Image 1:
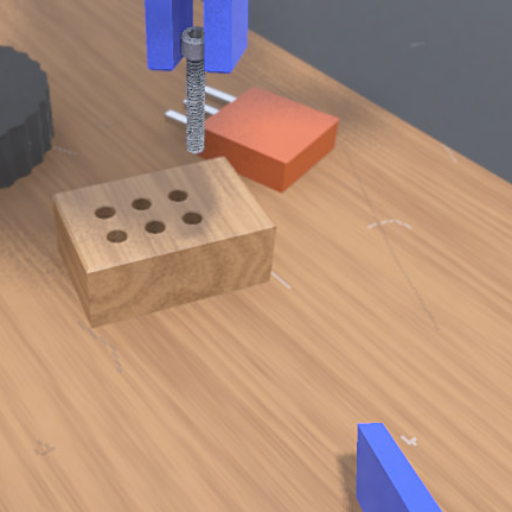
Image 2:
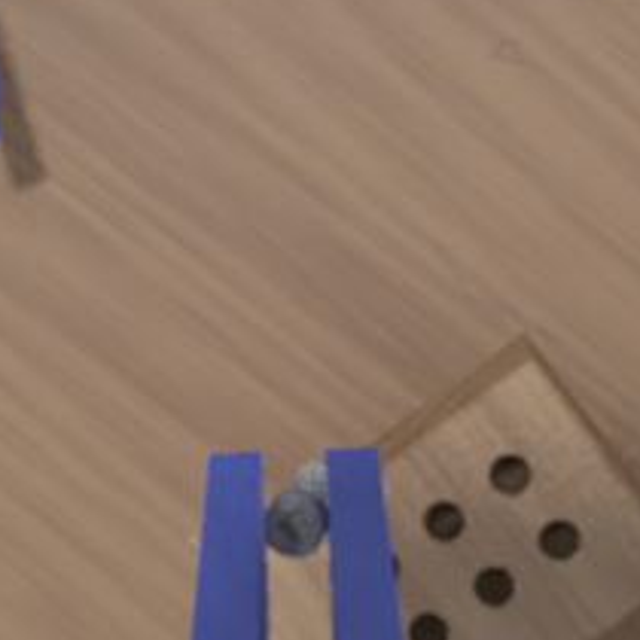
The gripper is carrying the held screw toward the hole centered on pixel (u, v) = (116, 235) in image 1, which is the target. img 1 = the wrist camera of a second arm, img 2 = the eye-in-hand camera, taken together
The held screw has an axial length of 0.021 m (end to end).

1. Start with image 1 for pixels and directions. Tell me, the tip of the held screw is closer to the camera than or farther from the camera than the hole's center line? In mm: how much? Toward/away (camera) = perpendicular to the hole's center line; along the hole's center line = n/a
closer, 11.6 mm

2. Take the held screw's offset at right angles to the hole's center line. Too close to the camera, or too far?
Too close.

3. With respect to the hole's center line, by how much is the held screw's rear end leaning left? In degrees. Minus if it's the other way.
+1.4

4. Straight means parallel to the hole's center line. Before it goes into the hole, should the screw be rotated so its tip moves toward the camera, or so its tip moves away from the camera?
It should be rotated so its tip moves toward the camera.

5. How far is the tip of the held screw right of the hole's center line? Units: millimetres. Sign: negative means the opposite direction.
+14.5
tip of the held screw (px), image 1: [195, 148]
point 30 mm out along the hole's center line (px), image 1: [110, 103]
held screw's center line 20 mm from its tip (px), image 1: [196, 41]
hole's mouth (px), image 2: [510, 475]
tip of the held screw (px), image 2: [316, 479]
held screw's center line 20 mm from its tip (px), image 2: [295, 523]
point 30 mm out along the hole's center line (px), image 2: [524, 568]
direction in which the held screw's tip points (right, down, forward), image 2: [0.11, 0.03, 0.99]
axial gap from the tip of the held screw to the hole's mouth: 28.4 mm
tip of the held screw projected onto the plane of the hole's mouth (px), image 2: [336, 406]
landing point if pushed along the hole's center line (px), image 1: [191, 273]
